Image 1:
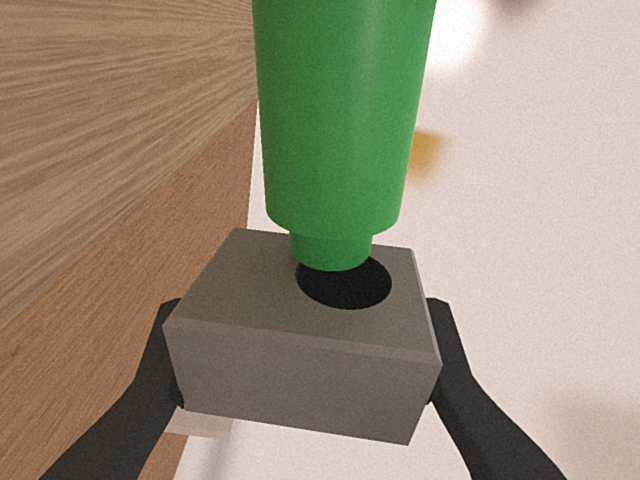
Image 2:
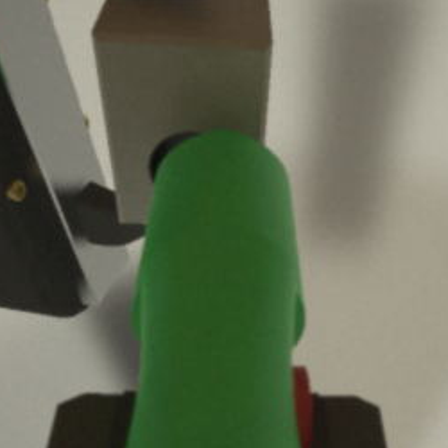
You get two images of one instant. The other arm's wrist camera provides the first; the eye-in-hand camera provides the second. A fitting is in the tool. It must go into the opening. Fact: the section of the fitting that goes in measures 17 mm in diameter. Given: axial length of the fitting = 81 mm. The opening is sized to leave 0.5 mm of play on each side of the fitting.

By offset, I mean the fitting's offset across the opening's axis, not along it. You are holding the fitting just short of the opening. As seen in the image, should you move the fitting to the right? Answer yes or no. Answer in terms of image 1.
Yes
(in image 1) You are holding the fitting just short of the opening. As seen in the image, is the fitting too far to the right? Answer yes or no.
No
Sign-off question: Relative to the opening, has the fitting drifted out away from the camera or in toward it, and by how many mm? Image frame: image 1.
Out away from the camera, 6.2 mm
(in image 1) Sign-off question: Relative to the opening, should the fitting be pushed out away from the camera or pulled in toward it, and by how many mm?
In toward the camera, 6.2 mm
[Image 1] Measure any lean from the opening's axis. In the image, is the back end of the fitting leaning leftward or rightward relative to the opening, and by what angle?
Leftward, 3°
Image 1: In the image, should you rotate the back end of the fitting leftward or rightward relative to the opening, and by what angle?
Rightward, 3°
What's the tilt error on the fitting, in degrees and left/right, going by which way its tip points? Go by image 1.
3° right
